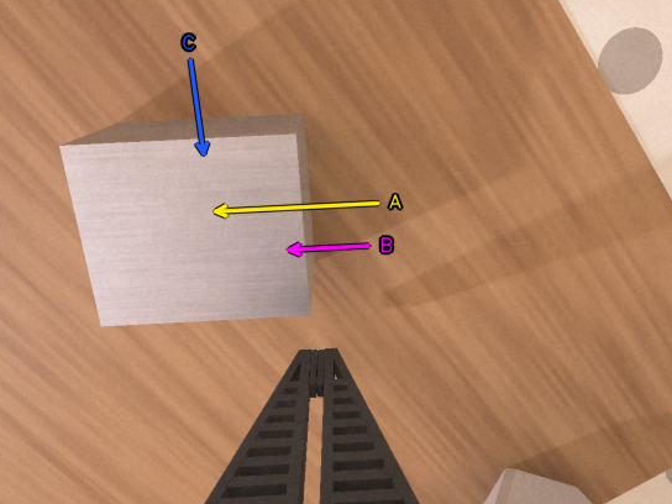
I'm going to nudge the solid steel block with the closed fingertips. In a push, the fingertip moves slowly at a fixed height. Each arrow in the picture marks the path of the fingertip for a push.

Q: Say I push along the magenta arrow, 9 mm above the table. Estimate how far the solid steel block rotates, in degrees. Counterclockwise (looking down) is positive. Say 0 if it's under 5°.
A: -14
